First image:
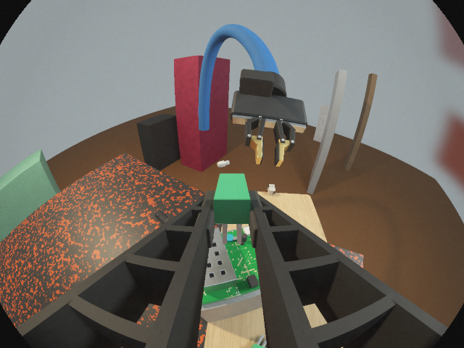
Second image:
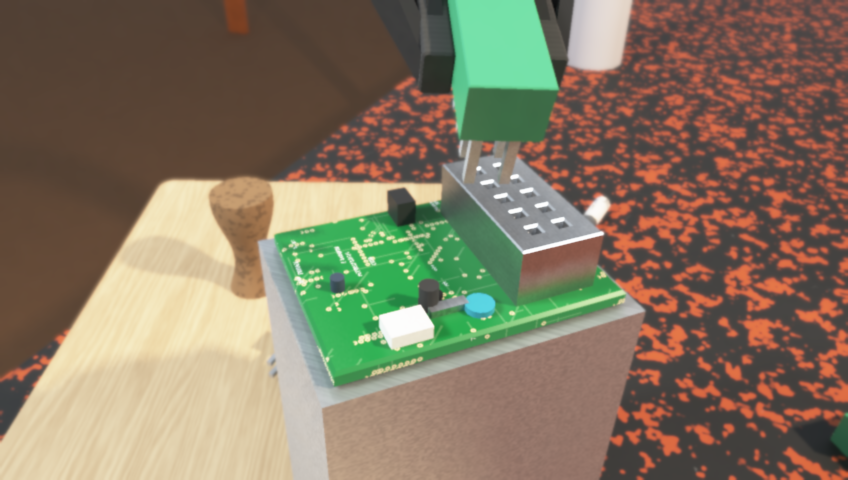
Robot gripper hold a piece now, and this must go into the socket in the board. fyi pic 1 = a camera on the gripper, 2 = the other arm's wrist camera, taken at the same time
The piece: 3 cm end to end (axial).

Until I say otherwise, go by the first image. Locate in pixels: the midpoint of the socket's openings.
[211, 254]

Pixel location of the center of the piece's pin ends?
[232, 226]

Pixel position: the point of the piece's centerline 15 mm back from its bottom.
[232, 206]

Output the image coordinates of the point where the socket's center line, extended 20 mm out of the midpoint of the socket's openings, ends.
[210, 240]

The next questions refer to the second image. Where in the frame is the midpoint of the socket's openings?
[517, 195]

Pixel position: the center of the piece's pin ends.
[477, 130]

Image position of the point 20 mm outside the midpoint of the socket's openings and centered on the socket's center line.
[525, 127]

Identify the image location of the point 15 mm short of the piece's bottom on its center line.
[488, 79]

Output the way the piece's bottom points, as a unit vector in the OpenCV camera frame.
[-0.10, 0.60, 0.79]

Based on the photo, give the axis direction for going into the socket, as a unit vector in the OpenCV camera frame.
[-0.03, 0.82, 0.57]

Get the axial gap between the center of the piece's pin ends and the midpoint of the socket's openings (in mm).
23.8 mm

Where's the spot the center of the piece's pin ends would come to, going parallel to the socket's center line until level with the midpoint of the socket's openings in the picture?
[471, 214]

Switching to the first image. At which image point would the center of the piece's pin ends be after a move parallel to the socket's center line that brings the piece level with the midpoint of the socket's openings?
[230, 245]

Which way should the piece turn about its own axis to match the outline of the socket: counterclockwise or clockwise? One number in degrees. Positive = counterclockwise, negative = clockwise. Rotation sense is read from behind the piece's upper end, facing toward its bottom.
18

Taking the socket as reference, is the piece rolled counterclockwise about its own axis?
No

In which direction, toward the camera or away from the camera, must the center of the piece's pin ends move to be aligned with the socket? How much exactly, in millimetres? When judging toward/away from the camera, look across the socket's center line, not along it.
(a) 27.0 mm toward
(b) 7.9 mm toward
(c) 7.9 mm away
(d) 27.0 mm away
b

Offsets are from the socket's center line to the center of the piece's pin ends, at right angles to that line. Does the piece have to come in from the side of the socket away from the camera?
Yes

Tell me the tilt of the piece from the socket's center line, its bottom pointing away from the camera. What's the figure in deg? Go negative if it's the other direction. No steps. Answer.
-18

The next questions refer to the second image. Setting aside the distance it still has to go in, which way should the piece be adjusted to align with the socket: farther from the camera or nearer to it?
Farther

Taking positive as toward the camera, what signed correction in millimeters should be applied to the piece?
-11.4 mm
